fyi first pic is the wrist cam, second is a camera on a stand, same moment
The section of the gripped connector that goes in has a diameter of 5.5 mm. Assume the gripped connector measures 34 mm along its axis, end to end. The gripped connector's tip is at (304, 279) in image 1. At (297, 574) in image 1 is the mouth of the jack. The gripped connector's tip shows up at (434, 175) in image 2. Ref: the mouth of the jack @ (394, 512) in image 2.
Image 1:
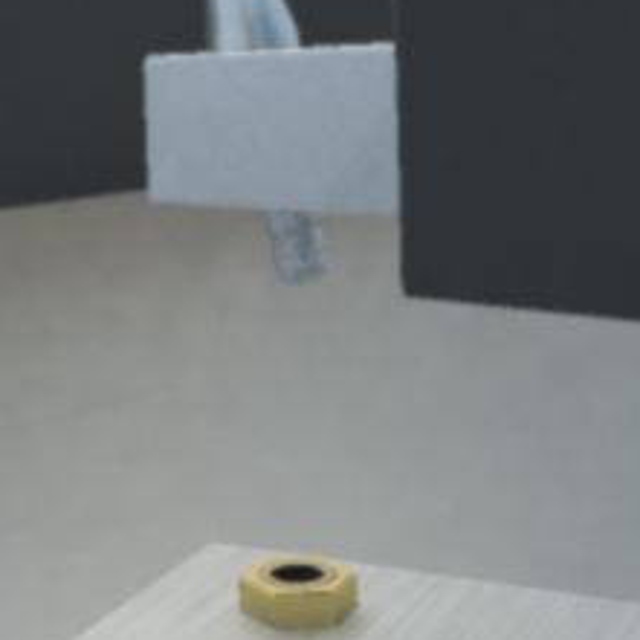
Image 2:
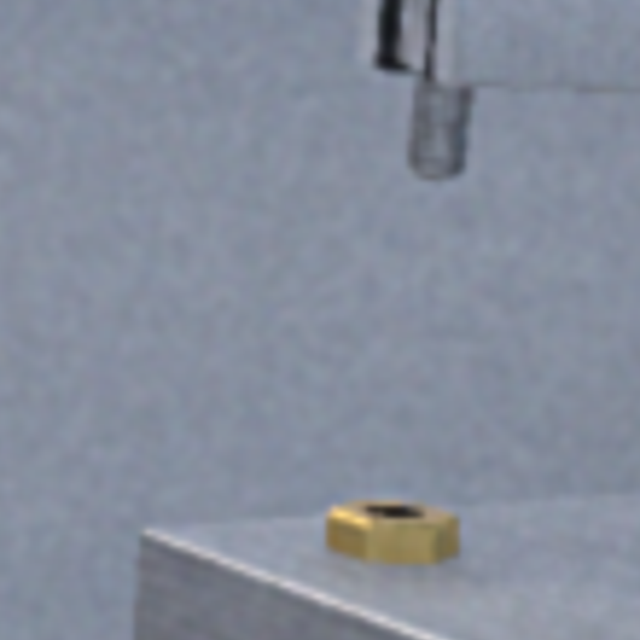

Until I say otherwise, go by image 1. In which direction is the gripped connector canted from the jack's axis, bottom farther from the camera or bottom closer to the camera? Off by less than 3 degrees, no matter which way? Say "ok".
farther
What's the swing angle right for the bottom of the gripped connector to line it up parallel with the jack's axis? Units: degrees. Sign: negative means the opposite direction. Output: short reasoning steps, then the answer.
Bottom at (304, 279)
20 mm back along its center line: (264, 98)
If it were straight, that would be at (294, 91)
The difference has a component of 30.8 px left
At about 9.66 px/mm, that's 30.8 / 9.66 = 3.2 mm
Its upper end leans asin(3.2 / 20) = 9° that way, so its bottom points right
So: -9
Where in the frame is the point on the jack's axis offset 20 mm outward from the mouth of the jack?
(287, 390)
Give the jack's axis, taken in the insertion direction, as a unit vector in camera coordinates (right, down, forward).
[0.06, 1.00, 0.05]
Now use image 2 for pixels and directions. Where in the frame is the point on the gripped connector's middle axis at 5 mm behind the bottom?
(440, 123)
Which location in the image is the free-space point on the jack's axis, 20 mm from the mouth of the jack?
(412, 302)
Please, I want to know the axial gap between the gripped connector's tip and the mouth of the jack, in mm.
31.8 mm
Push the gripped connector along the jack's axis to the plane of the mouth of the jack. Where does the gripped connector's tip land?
(406, 508)
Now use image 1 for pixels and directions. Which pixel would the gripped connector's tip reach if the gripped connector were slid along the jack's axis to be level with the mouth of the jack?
(319, 573)
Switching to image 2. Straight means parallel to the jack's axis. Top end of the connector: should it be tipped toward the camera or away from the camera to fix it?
away
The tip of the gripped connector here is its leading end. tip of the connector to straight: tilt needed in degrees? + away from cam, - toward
-12°
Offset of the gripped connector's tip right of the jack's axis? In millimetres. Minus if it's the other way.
1.1
